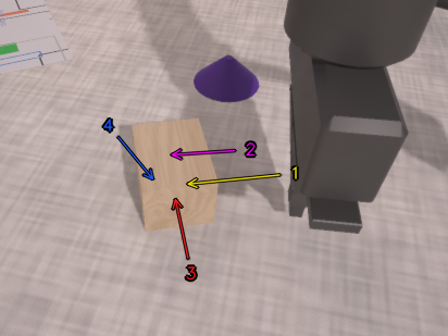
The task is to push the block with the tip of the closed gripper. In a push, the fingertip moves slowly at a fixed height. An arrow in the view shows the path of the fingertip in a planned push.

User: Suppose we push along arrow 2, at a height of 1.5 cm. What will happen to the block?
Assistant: It slides, and turns counterclockwise by about 25° (seen from above).
